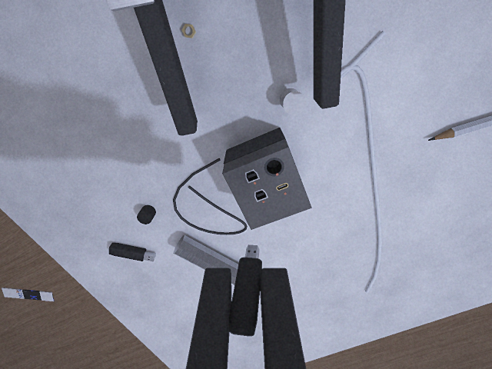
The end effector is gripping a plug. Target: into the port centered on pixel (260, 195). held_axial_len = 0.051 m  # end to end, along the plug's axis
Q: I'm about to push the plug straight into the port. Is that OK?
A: No. Swing the plug's back end 8° right and 6° towards the camera, pivoting on its tip. Twist it 23° counterclockwise, as seen from its back end. Move the plug 8 mm right and 5 mm towards the camera. Then guide it straight in.
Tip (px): (252, 249)
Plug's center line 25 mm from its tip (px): (248, 282)
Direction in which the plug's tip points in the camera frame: [0.12, -0.52, 0.84]
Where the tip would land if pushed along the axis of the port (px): (251, 200)
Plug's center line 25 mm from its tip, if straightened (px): (253, 279)
